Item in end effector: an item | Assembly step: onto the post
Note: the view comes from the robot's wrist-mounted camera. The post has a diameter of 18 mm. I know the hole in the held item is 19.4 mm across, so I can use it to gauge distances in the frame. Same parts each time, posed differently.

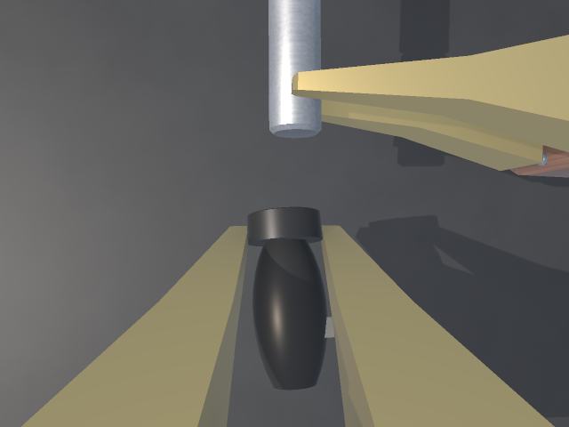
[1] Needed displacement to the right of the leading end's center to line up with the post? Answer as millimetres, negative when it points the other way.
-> +4.3
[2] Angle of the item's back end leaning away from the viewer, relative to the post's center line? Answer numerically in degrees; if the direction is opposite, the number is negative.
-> -10
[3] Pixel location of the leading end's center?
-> (283, 214)
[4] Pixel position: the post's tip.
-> (295, 133)
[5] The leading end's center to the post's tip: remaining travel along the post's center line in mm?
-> 27.5 mm

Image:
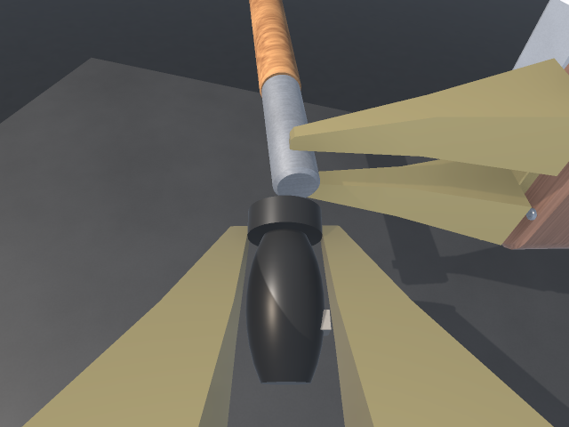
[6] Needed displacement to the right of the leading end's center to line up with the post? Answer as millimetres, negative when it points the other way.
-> +5.8
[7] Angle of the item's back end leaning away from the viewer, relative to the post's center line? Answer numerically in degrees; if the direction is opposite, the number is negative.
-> +12
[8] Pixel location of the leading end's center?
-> (284, 211)
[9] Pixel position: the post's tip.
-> (297, 187)
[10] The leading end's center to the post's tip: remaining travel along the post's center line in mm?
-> 10.8 mm

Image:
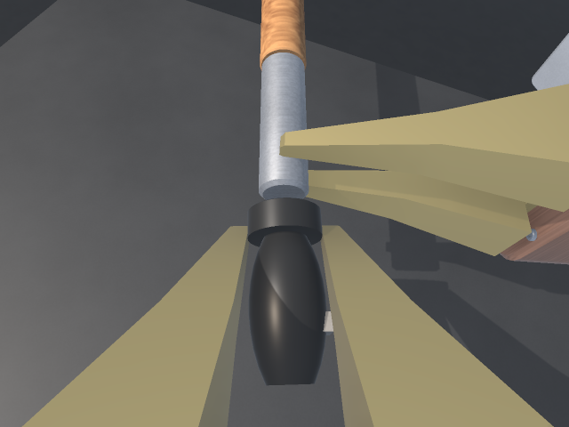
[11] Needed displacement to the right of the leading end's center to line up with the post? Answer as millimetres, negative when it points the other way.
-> -0.1
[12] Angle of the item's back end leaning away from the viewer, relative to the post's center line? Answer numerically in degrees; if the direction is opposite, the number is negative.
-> +3
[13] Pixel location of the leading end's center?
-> (284, 212)
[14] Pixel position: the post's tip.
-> (283, 195)
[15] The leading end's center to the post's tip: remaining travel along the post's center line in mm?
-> 5.4 mm

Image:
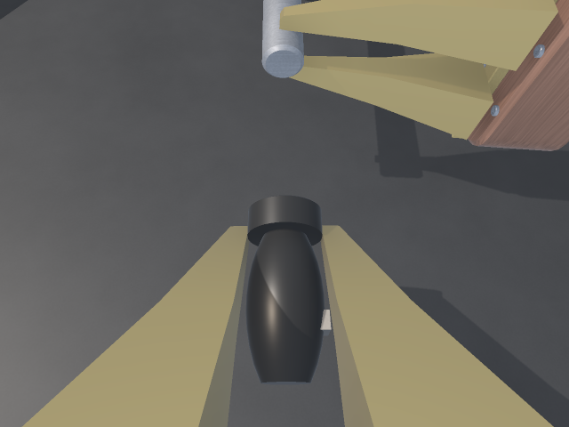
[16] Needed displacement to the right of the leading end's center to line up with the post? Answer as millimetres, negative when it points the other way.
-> +0.1
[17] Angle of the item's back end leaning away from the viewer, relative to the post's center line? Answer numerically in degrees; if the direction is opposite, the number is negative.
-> +3
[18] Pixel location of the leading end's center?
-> (284, 211)
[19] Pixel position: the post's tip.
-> (283, 64)
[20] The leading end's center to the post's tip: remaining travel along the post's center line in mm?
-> 67.6 mm

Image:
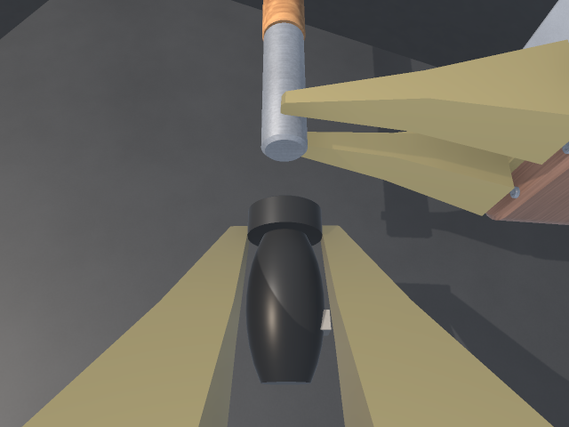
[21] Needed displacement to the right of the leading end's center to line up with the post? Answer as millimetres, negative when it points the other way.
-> 0.0
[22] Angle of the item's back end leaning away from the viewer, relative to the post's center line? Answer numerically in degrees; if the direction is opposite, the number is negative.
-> 0
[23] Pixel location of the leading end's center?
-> (284, 211)
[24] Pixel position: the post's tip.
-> (284, 151)
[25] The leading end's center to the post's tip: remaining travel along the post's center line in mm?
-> 25.9 mm

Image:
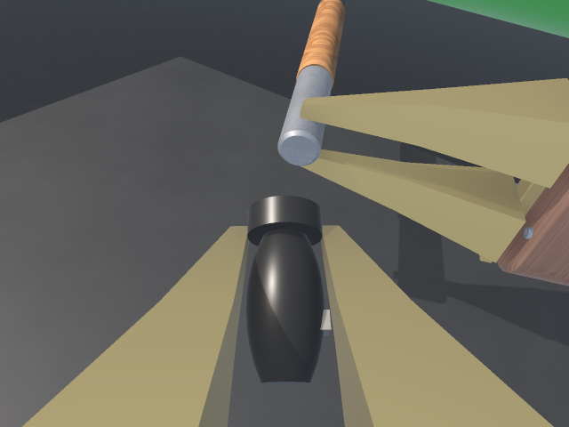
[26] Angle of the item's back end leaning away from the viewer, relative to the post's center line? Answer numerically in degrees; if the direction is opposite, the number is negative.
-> +18
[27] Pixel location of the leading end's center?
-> (284, 211)
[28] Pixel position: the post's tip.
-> (298, 150)
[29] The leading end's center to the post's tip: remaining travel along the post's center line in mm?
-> 34.0 mm

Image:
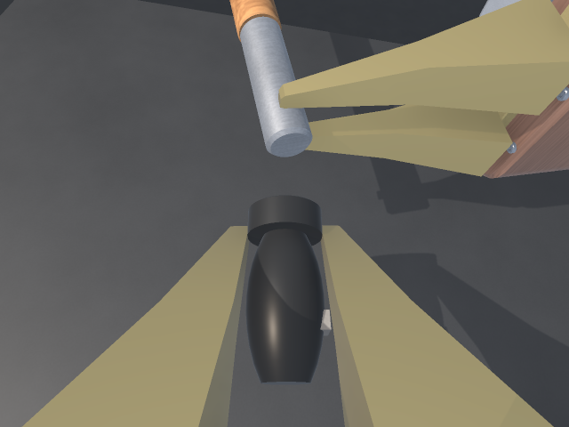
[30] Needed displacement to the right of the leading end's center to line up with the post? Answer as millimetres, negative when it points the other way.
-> +7.8
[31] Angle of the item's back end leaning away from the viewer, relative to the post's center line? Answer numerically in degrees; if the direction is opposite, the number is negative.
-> -2
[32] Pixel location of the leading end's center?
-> (284, 211)
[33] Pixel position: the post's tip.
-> (290, 145)
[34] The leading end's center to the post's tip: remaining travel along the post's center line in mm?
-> 24.4 mm
